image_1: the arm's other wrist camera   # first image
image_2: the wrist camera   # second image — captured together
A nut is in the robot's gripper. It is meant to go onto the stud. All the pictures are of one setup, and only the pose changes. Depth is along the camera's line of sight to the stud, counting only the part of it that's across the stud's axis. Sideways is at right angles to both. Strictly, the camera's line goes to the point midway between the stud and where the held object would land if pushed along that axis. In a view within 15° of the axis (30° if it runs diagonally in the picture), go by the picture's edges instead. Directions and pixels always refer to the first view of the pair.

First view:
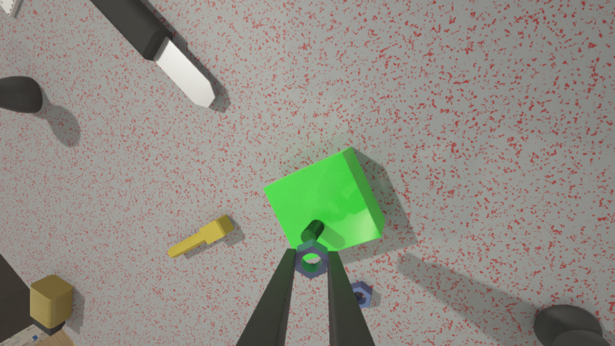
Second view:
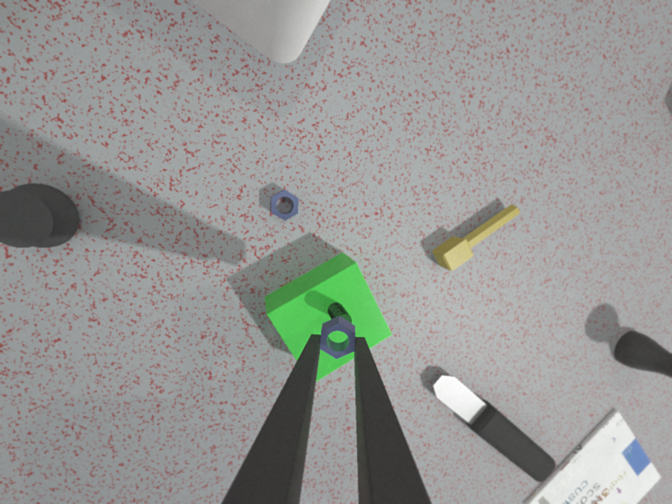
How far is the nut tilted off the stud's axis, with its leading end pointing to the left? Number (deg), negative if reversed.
14
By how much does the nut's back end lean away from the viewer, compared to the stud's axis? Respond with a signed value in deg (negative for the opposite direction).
-9
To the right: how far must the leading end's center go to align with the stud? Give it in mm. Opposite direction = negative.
-5.6
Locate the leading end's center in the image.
[311, 254]
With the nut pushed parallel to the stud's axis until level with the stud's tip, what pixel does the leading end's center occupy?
[319, 242]
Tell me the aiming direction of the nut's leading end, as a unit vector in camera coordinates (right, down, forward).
[0.03, -0.22, 0.98]

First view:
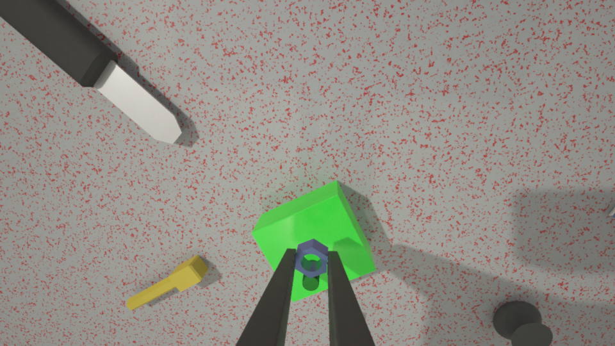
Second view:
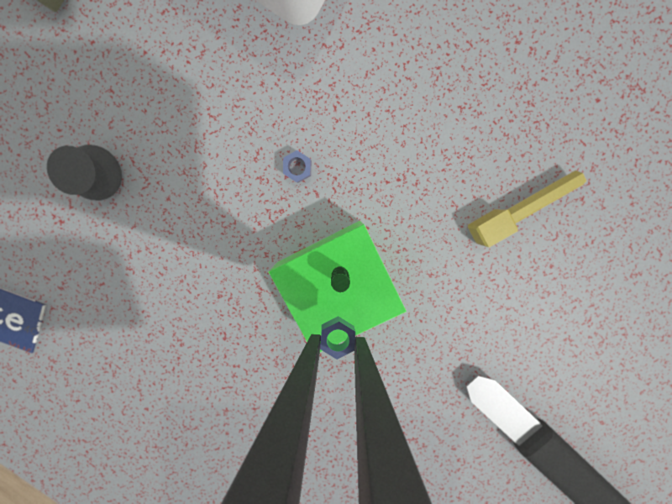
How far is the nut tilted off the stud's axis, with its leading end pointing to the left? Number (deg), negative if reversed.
-2
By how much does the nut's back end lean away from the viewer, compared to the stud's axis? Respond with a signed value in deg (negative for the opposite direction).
4
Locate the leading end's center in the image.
[312, 253]
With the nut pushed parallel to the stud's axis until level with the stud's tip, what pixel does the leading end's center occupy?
[313, 246]
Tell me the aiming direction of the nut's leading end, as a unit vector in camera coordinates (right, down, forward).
[0.10, -0.33, 0.94]

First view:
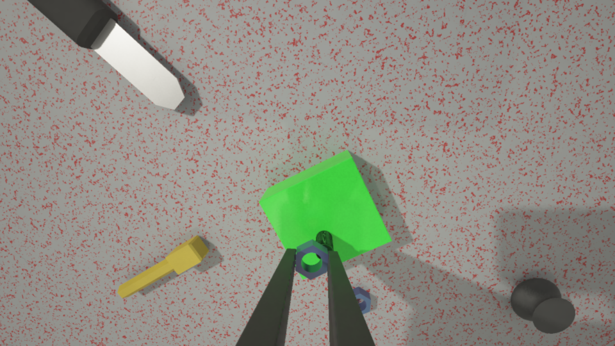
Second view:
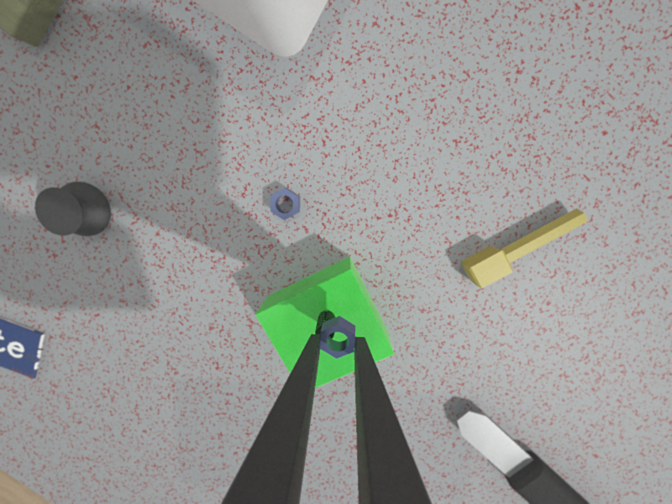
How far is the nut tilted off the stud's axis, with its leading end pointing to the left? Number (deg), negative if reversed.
3
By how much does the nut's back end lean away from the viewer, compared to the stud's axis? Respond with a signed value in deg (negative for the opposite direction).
-5
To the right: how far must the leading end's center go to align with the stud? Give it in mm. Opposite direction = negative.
5.6
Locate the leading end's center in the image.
[311, 255]
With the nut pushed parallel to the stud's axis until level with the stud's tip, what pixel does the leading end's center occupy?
[311, 254]
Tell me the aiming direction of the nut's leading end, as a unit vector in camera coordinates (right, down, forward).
[-0.02, -0.14, 0.99]

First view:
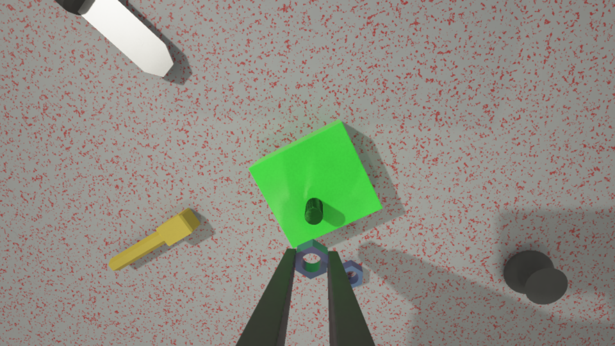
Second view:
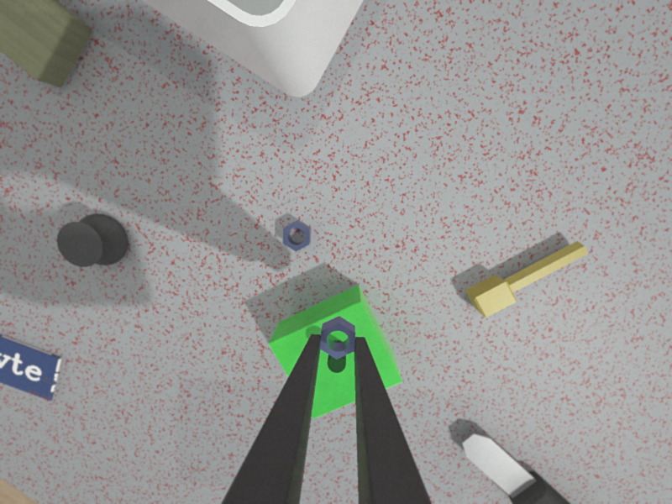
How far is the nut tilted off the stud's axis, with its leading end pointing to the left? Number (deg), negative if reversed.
0
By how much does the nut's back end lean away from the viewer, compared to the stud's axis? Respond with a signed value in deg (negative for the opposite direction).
0
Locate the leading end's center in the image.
[311, 254]
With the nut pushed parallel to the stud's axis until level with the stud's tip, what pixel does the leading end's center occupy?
[312, 251]
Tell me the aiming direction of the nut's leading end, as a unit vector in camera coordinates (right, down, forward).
[0.03, -0.23, 0.97]

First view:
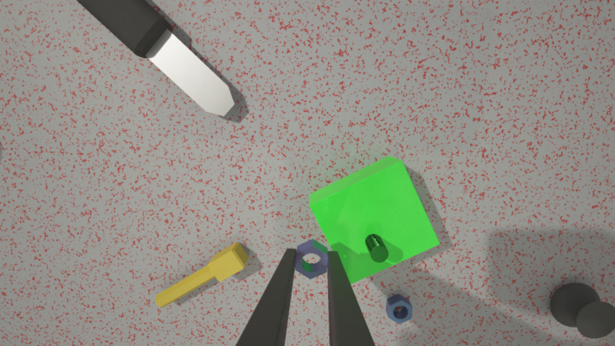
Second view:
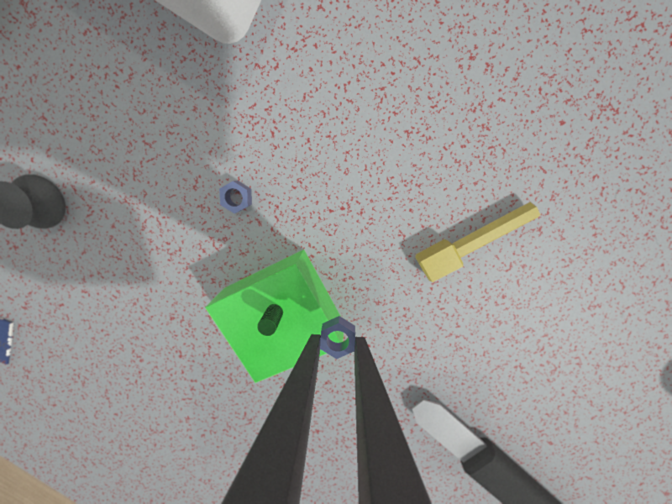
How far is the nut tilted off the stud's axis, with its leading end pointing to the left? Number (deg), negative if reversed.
-2
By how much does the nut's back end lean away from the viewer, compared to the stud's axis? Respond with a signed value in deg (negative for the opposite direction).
3
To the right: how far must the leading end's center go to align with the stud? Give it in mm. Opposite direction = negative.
27.9
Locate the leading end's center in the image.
[311, 254]
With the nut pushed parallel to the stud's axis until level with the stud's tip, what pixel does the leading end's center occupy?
[311, 252]
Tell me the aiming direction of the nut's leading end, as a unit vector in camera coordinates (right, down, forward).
[0.03, -0.22, 0.98]
